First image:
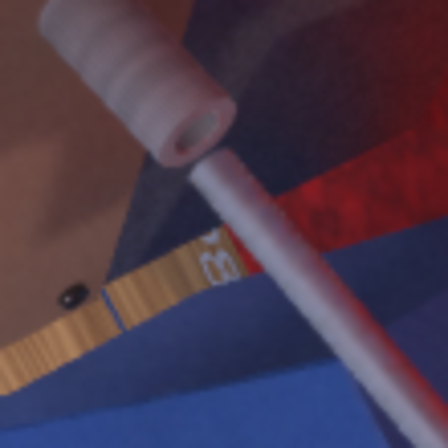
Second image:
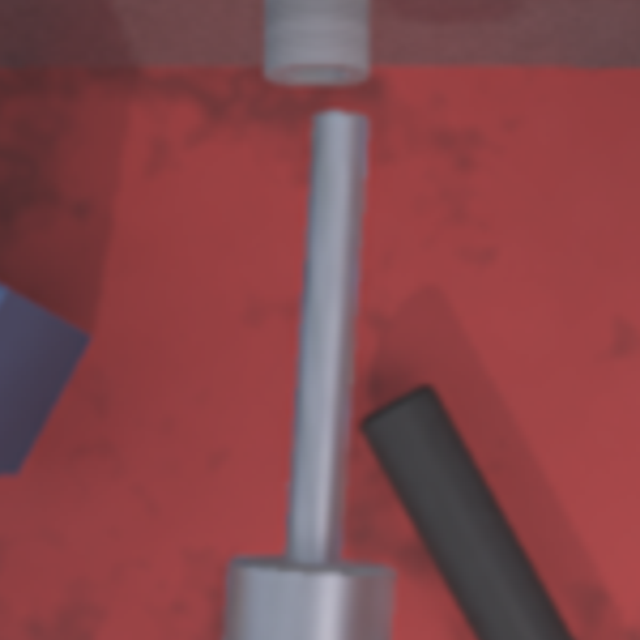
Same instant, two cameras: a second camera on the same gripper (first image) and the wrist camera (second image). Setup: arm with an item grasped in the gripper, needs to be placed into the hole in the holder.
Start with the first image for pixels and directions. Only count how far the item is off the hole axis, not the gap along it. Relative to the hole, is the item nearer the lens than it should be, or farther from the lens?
Nearer
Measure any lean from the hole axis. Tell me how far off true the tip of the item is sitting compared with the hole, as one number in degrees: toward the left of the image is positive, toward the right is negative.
-2°
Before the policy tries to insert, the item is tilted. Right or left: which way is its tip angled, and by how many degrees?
Right, 2 degrees
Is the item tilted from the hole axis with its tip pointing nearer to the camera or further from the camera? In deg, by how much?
Nearer, 3°
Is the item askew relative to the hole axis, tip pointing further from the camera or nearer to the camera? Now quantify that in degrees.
Nearer, 3°
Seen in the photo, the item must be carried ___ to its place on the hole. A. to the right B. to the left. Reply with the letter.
A
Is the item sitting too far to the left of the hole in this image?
Yes
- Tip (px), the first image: (209, 163)
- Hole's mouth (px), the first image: (198, 133)
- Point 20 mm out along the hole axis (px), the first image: (344, 291)
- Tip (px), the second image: (341, 117)
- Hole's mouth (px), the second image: (317, 75)
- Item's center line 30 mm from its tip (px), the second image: (317, 488)
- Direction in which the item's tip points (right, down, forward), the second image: [0.07, -0.97, 0.21]
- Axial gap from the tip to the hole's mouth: 4 mm
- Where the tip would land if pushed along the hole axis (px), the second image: (341, 67)
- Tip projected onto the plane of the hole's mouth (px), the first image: (178, 130)
